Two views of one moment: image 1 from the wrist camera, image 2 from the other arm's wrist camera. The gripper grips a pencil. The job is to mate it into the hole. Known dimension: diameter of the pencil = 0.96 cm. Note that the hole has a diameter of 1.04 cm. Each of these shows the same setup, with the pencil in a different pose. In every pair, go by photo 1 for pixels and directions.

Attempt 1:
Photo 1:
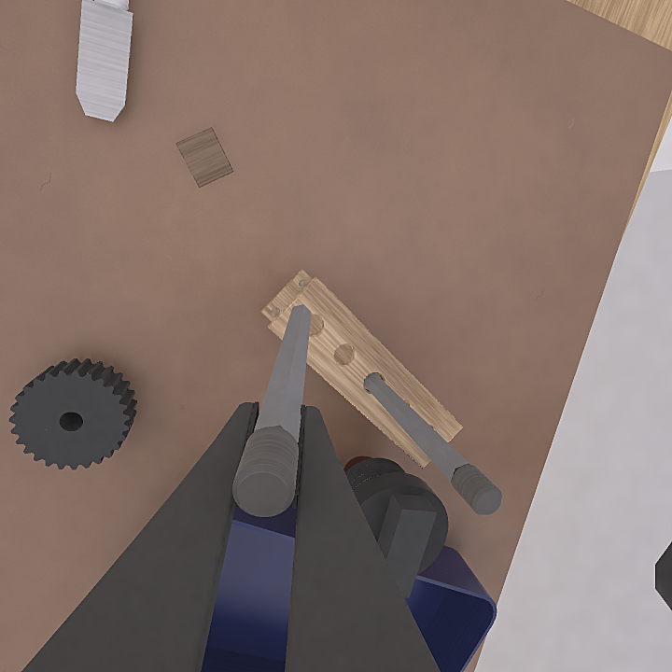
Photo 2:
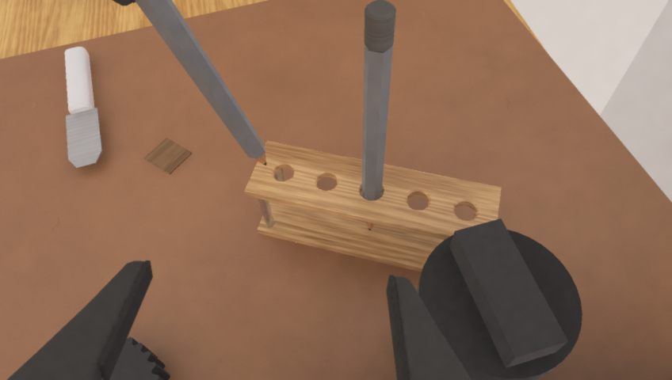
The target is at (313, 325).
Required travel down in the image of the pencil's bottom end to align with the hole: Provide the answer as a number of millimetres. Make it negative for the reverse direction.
8.3
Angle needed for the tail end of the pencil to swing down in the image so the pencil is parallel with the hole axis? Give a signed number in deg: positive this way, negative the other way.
-1

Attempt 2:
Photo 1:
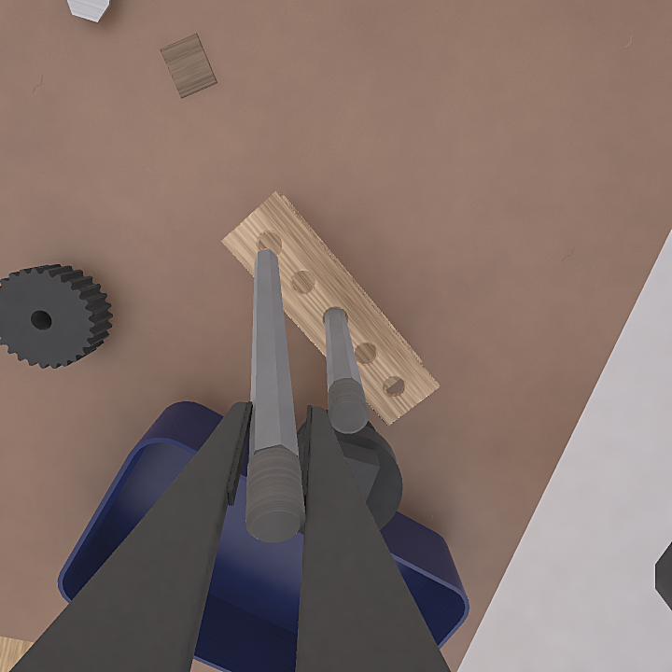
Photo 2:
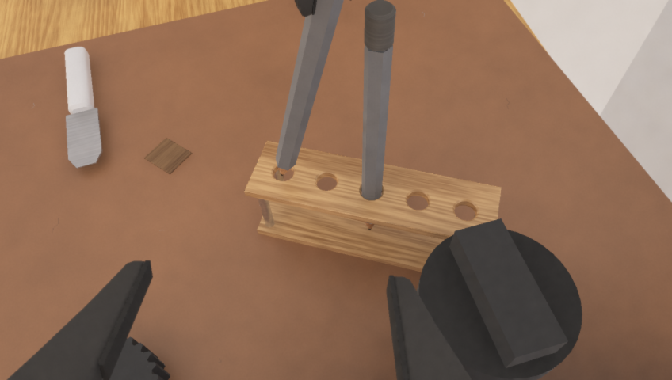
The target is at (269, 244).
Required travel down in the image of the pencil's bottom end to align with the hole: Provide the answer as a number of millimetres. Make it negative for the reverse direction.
-2.0
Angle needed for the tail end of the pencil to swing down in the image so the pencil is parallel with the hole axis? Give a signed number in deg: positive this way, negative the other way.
-14

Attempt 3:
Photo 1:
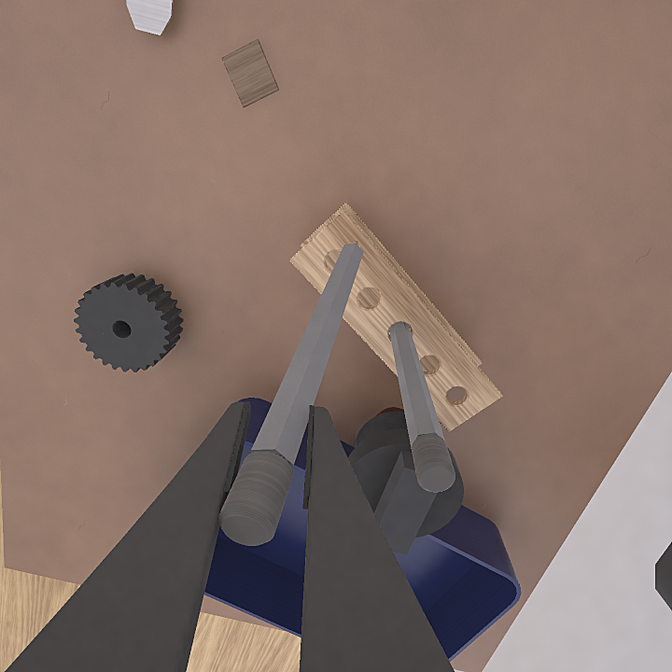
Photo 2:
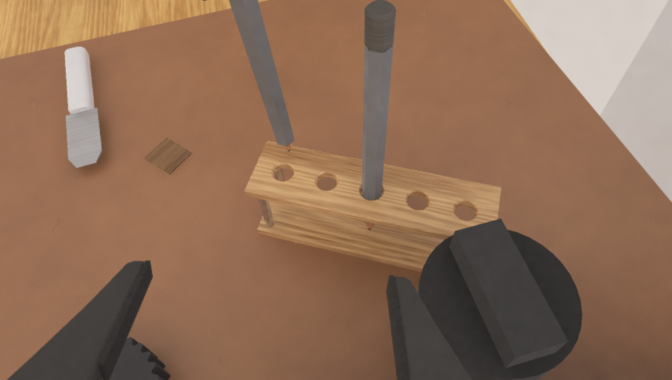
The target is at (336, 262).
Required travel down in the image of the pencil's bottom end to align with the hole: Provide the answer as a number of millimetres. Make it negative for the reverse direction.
9.1
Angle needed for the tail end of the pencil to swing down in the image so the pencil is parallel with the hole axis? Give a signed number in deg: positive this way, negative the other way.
-10

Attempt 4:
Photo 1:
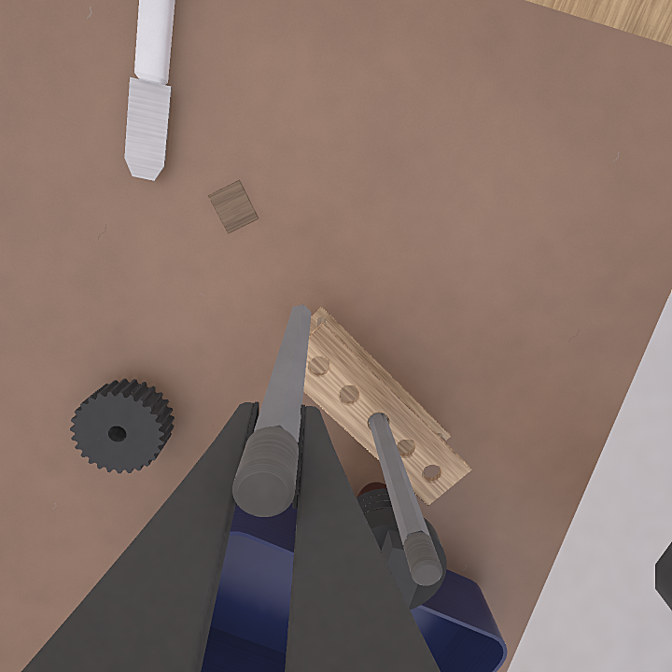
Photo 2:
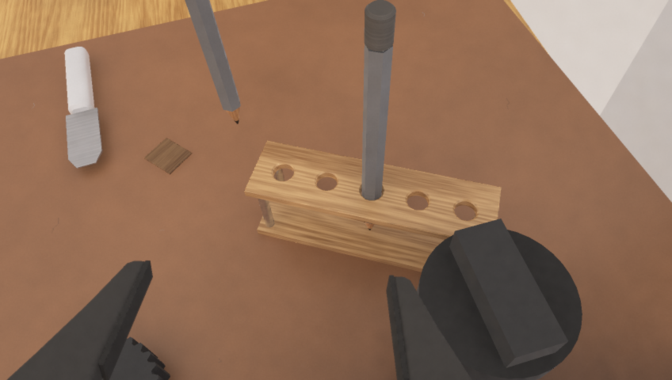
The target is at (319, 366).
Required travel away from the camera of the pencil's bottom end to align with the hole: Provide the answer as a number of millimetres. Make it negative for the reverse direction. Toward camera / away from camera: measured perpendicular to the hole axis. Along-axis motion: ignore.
31.7
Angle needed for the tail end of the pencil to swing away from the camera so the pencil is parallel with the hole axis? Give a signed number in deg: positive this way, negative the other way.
0
